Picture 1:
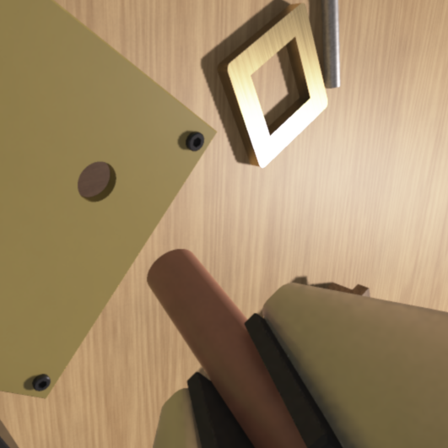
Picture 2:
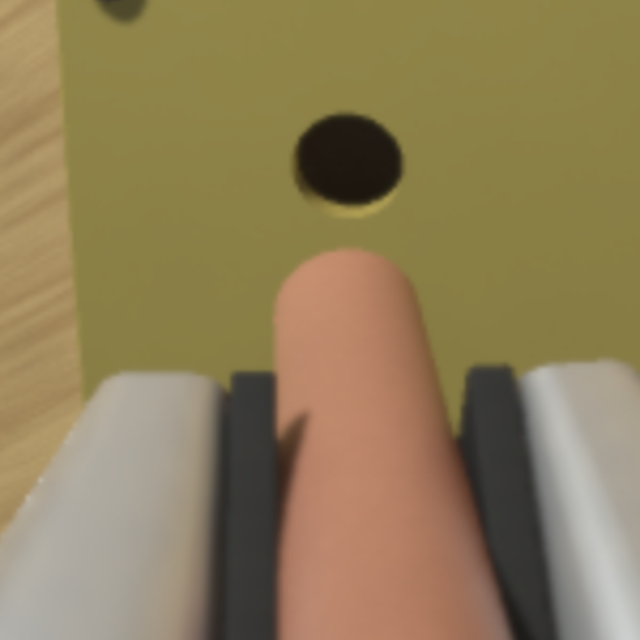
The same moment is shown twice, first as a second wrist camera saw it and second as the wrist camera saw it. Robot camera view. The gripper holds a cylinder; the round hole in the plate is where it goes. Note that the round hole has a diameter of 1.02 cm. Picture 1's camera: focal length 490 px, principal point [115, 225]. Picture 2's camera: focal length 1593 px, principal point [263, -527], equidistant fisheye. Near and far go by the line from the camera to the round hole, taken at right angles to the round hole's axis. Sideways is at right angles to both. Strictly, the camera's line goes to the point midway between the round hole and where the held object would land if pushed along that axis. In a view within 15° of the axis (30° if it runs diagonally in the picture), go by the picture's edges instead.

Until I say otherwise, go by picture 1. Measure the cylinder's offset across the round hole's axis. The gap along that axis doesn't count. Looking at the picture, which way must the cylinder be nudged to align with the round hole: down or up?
Up
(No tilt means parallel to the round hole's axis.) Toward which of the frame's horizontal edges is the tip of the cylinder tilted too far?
Toward the top edge
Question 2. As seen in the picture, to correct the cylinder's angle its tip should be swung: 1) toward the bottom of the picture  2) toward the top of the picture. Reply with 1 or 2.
1
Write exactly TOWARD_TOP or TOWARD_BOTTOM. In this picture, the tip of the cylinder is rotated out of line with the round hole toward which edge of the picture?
TOWARD_TOP
